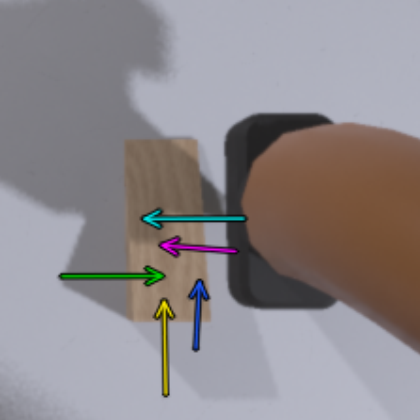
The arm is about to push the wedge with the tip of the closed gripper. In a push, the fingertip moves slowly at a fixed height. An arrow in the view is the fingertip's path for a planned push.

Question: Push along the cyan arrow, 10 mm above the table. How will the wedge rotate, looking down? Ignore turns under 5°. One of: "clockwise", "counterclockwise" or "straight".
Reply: counterclockwise

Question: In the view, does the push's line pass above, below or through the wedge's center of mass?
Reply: Above it

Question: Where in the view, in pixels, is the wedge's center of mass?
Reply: [165, 253]
